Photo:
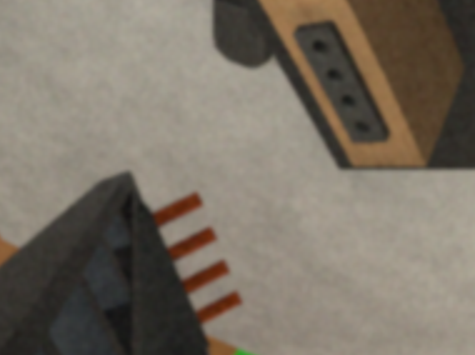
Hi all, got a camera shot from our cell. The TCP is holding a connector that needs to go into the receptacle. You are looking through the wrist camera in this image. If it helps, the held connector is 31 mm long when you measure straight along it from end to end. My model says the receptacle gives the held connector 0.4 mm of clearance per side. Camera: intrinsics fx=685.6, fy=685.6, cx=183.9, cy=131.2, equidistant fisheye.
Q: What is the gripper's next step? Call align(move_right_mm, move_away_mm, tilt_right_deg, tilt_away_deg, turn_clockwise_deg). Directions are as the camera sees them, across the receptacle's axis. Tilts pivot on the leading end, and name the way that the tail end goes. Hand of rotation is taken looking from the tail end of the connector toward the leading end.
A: align(4.9, -6.1, 31, -13, 4)
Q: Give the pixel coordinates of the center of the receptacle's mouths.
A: (341, 89)
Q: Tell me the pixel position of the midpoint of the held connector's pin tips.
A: (220, 249)
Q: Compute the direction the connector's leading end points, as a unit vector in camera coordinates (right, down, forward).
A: [0.89, -0.42, 0.20]
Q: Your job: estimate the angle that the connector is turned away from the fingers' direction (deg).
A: 73
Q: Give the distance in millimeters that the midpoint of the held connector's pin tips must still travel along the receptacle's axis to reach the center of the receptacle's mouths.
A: 46.9 mm
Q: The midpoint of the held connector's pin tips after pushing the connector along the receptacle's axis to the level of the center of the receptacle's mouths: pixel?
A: (315, 94)
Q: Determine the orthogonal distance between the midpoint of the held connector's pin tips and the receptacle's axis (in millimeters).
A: 7.8
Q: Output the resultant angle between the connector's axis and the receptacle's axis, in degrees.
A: 33
